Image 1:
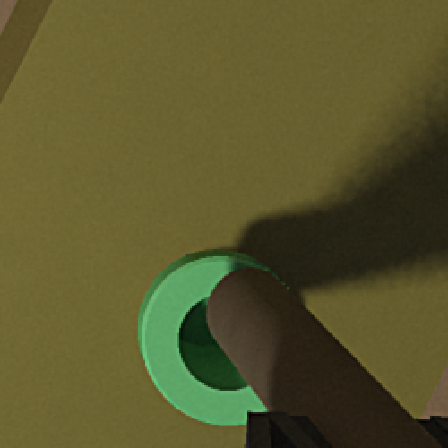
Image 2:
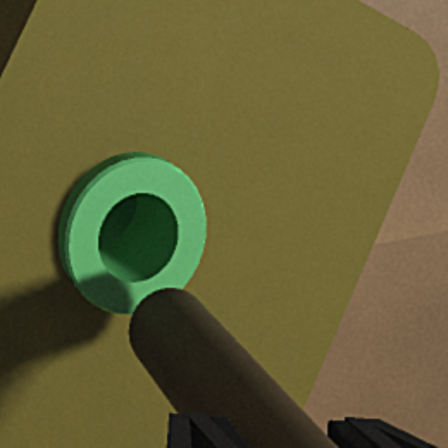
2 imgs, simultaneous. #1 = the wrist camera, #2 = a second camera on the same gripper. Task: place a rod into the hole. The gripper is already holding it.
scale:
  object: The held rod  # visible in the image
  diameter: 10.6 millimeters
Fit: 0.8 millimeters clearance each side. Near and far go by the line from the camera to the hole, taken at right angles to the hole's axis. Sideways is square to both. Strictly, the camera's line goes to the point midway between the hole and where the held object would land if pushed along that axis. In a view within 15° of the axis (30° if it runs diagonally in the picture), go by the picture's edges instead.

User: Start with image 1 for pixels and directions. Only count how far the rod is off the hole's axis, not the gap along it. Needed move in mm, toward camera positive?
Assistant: -6.5 mm
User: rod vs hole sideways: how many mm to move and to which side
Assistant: 4.5 mm, left
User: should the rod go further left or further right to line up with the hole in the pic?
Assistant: further left
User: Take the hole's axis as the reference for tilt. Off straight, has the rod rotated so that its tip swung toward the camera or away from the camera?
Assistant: Toward the camera
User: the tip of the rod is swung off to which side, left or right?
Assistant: left
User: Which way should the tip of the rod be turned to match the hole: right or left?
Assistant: Right
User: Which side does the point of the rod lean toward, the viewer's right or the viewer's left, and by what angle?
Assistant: The viewer's left, 5.1°
